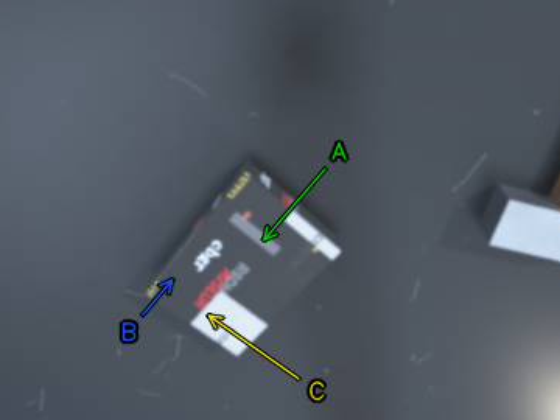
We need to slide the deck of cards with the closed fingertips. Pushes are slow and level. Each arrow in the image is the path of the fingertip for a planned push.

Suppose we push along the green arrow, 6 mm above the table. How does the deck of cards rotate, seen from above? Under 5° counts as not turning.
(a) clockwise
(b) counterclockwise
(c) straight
c
